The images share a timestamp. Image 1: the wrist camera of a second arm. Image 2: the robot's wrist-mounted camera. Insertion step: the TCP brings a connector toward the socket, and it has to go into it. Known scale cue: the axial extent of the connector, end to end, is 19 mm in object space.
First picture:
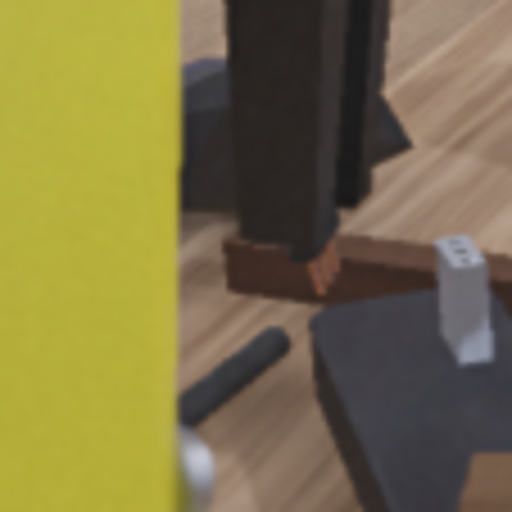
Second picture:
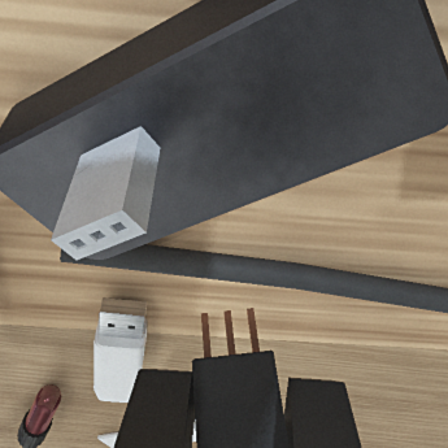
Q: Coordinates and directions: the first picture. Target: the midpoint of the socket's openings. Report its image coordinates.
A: (460, 251)
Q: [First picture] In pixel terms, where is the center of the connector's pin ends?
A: (329, 281)
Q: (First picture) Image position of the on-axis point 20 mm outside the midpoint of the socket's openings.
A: (453, 134)
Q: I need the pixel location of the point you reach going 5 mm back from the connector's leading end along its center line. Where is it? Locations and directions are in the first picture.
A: (320, 253)
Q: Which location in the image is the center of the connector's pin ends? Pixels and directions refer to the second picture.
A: (227, 311)
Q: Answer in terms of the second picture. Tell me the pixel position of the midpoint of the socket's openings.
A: (98, 236)
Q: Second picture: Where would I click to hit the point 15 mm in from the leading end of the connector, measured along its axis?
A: (240, 429)
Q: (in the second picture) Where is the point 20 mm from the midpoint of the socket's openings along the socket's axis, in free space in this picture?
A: (55, 398)
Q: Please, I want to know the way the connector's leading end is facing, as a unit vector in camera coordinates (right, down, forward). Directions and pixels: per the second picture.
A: [-0.10, -0.73, 0.67]
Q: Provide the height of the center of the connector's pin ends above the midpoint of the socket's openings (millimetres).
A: 1.6 mm
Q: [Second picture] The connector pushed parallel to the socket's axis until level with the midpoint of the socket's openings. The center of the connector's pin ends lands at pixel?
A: (227, 302)
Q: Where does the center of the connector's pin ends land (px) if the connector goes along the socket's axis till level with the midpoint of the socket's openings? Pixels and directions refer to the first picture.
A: (330, 290)
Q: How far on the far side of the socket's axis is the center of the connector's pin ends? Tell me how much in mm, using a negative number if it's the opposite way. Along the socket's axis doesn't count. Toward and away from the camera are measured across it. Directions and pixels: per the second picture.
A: 13.4
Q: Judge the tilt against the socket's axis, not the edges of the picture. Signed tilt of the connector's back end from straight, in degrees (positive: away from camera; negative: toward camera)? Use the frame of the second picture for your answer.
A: +9.9°
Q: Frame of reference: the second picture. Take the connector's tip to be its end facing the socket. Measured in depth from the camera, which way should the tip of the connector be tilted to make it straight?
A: Away from the camera
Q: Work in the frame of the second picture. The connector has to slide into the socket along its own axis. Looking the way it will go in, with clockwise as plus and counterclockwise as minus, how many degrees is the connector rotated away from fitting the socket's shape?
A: +30.1°
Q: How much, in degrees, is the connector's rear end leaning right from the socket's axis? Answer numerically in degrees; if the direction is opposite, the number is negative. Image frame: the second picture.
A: 7.7
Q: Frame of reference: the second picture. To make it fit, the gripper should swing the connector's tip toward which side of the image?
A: Right
